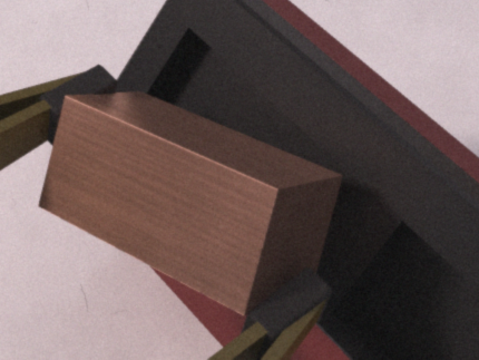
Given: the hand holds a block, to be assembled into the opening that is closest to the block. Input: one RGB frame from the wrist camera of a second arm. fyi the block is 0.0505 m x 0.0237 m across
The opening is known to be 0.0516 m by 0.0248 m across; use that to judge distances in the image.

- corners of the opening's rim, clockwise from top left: x=188, y=27, x=359, y=182, x=293, y=272, x=133, y=112
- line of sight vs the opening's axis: 31°
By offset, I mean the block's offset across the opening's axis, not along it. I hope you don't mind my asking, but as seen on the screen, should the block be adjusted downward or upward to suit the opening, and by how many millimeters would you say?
Upward, 7.6 mm
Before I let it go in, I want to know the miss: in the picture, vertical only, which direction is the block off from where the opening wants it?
Down
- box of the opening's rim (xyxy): [133, 27, 359, 272]
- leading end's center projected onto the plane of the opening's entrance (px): x=243, y=180
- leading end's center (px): x=221, y=184
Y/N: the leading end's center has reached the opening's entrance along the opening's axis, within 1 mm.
no
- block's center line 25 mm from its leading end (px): x=152, y=197
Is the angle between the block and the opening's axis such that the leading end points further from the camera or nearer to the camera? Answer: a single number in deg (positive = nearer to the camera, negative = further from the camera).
0
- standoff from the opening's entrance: 9.0 mm
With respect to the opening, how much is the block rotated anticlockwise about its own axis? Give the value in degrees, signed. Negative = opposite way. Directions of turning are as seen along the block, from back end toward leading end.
20
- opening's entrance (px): x=238, y=144
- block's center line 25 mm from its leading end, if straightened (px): x=152, y=197
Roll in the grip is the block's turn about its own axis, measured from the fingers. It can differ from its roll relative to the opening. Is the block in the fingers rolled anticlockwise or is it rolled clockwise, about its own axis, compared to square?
anticlockwise
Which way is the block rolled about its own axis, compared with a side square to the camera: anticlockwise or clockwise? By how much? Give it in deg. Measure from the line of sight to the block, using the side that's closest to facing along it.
clockwise, 30°
